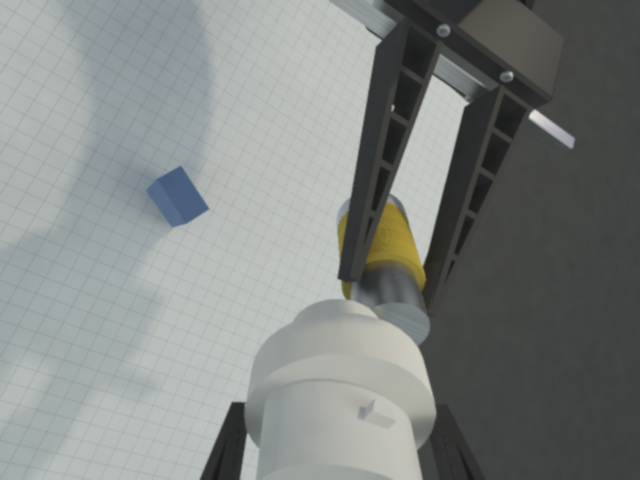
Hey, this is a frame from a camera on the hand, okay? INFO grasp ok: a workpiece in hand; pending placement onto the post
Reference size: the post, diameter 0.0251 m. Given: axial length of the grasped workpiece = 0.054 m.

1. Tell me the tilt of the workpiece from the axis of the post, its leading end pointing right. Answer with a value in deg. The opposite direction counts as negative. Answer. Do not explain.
0

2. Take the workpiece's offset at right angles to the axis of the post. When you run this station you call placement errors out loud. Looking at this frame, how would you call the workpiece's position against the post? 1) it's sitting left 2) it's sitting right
1

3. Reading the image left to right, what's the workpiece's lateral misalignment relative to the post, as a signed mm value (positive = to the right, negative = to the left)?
-18.4 mm

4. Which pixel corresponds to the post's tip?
(391, 330)

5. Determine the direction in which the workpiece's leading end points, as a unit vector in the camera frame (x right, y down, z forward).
[0.00, -0.52, 0.85]

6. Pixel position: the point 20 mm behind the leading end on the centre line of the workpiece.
(338, 383)

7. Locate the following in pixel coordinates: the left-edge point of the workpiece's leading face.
(290, 339)

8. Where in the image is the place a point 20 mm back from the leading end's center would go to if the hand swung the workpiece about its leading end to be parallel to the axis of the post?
(338, 387)

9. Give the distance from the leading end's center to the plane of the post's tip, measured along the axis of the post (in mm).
1.4 mm

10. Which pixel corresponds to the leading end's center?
(335, 334)

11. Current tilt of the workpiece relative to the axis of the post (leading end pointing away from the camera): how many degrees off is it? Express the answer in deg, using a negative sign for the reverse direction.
5

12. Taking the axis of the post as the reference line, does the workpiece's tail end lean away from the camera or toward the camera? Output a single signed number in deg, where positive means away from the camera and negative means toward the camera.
-5

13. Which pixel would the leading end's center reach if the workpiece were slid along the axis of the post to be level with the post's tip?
(335, 331)
